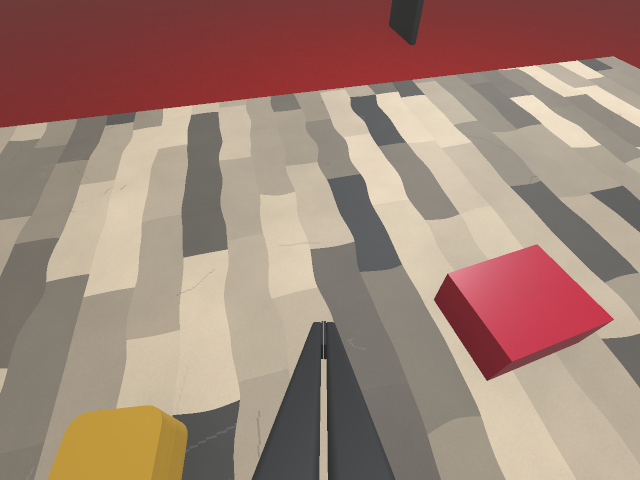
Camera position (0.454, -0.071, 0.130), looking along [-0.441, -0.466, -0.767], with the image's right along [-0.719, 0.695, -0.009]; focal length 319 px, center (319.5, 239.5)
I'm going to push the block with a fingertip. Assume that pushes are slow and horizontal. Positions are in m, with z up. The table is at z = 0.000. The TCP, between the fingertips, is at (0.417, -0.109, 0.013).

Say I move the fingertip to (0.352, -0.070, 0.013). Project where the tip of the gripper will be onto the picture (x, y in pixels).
(497, 288)

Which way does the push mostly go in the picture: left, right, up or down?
right

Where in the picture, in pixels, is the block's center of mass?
(513, 308)

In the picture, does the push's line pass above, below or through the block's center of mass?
Above it

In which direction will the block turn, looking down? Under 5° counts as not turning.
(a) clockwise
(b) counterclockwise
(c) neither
a
